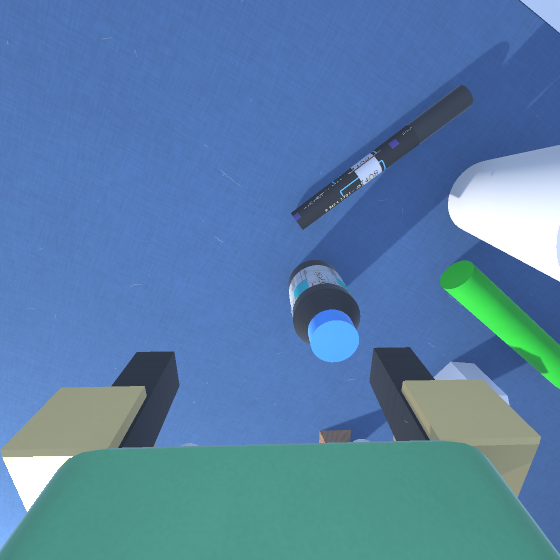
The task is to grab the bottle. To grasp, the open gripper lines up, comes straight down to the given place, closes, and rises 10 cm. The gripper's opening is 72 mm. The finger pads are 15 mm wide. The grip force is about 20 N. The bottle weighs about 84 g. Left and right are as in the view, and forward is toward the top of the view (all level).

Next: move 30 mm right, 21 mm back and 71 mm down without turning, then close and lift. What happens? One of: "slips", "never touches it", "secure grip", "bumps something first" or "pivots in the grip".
secure grip

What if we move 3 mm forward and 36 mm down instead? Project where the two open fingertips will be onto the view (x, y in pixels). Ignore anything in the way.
(199, 315) and (348, 313)

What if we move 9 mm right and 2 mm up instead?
(202, 371) and (397, 367)
